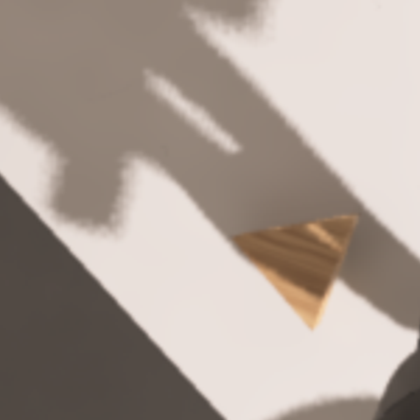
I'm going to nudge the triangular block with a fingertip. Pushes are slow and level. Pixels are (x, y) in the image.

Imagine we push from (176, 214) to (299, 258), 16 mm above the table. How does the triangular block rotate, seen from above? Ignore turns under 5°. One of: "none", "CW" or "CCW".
none
